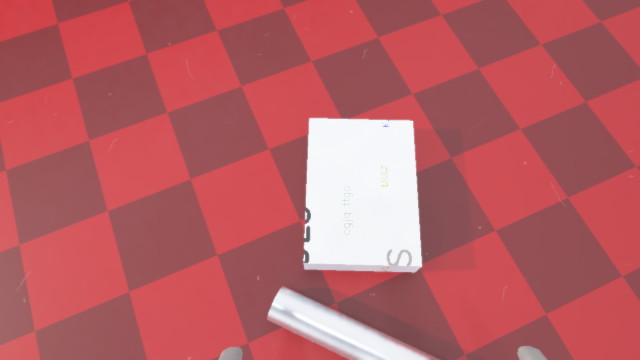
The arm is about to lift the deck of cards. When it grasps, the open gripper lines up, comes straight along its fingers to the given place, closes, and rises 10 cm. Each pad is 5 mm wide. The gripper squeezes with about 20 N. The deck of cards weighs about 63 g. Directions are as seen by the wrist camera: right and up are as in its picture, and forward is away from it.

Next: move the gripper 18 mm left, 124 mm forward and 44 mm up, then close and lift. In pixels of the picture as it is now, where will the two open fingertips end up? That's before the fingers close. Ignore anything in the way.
(248, 186) and (384, 185)

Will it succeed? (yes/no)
no
